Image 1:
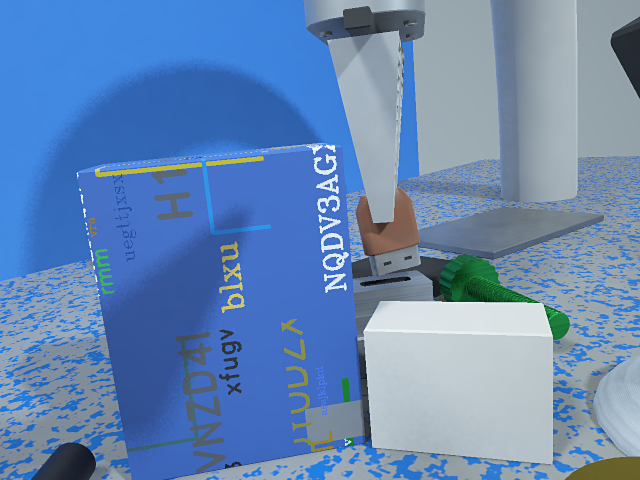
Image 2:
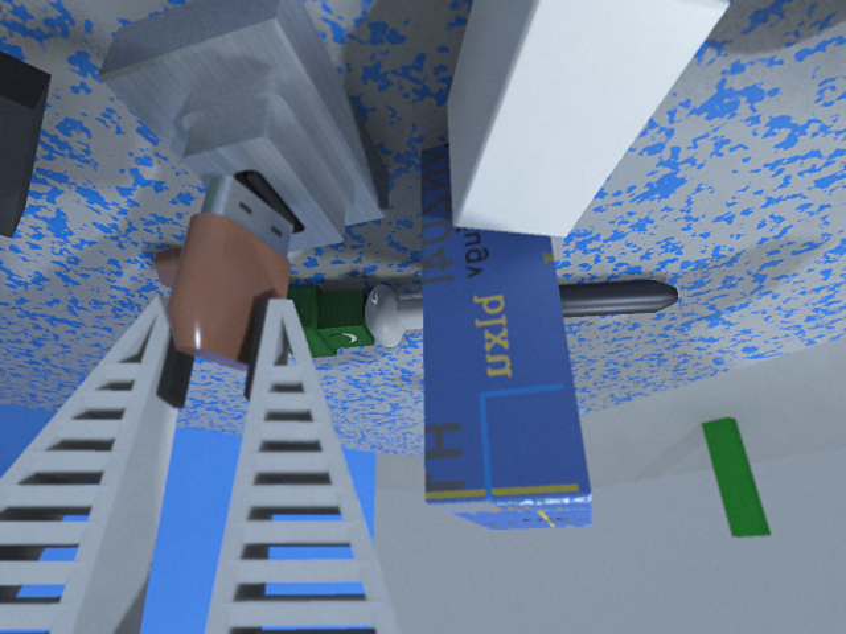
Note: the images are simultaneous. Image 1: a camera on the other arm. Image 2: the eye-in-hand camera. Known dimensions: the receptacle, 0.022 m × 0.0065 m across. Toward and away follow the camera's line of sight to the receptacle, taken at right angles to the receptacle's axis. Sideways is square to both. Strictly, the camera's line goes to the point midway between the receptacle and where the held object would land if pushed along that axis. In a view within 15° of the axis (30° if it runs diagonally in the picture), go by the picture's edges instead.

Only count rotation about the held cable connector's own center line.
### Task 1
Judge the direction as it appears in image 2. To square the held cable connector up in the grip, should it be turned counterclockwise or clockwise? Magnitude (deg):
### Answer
Clockwise, 26°
